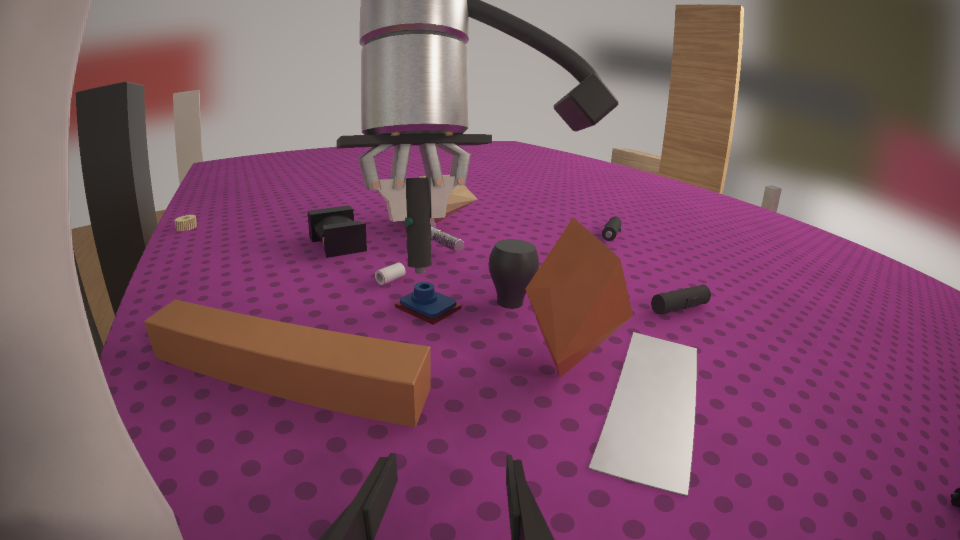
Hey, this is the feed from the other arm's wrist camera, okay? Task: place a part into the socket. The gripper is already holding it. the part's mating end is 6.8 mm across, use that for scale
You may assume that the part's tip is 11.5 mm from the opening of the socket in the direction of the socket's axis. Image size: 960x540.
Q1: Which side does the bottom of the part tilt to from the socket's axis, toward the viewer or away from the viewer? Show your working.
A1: If it were straight, the part would be seen about 66° from end-on
It's seen about 76° from end-on
Its tail end leans 76 - 66 = 10° away from the viewer, so its bottom points toward the viewer
So: Toward

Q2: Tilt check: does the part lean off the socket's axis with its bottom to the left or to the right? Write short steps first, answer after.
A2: Bottom at [420, 272]
50 mm back along its center line: [416, 197]
If it were straight, that would be at [420, 199]
The difference has a component of 4.2 px to the left
At about 1.56 px/mm, that's 4.2 / 1.56 = 2.7 mm
Its tail end leans asin(2.7 / 50) = 3° that way, so its bottom points to the right
So: Right
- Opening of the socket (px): [424, 286]
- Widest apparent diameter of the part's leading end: 10 px
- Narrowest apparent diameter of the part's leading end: 2 px
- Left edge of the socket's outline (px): [418, 286]
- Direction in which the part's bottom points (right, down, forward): [0.02, 0.97, 0.24]
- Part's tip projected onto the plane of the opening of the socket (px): [420, 288]
